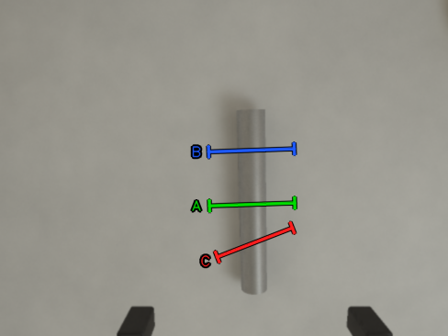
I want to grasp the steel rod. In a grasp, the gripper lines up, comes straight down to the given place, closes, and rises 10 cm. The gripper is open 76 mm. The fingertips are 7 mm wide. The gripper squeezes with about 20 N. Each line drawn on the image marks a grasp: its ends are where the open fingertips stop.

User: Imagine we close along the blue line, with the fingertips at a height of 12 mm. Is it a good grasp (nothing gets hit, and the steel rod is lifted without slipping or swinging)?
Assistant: No
